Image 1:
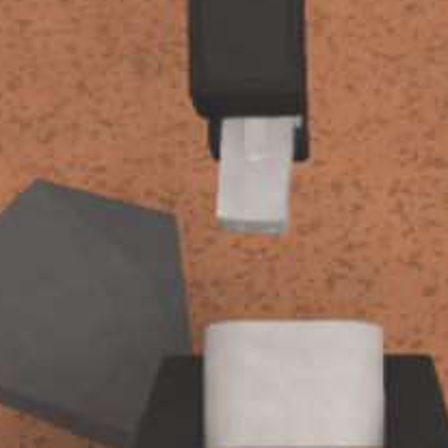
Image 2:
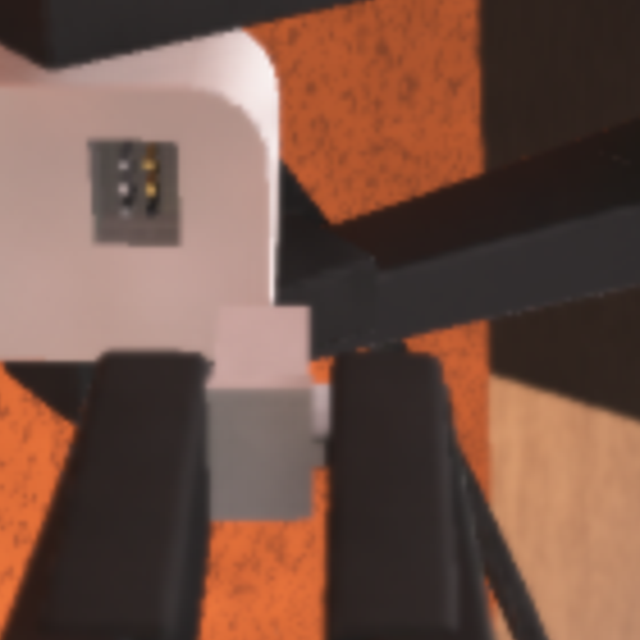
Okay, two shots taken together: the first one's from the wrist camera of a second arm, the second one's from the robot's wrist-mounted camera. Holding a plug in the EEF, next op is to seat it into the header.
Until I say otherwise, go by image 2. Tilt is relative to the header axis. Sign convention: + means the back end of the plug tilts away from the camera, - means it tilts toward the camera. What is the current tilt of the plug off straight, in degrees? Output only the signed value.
-4
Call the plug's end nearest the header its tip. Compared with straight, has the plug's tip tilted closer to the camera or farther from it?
Farther from the camera.
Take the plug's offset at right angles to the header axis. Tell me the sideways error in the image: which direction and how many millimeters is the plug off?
Right, 11.5 mm
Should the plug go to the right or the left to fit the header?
It should go to the left.
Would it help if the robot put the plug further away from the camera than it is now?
No
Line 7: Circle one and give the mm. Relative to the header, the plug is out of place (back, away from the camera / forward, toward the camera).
Back, away from the camera, 6.0 mm
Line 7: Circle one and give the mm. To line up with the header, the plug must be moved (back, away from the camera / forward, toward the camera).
Forward, toward the camera, 6.0 mm
